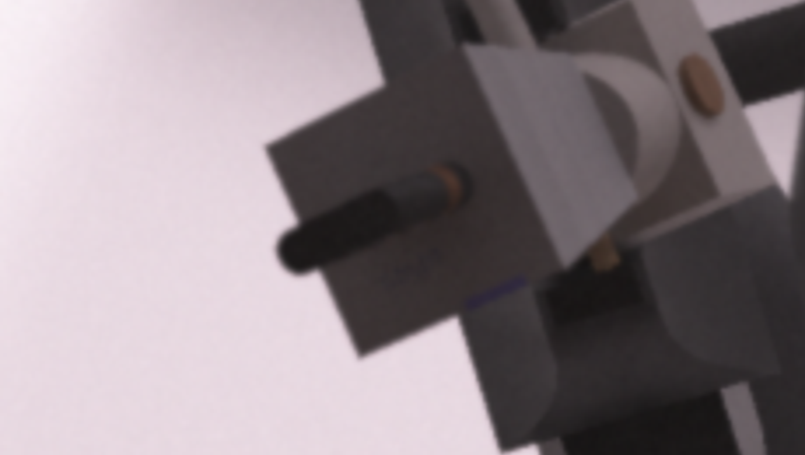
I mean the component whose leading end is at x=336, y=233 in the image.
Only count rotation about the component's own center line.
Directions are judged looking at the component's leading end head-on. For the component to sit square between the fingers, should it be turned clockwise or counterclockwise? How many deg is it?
clockwise, 8.0°
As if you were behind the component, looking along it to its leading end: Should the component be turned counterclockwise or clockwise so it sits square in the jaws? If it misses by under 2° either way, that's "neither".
counterclockwise
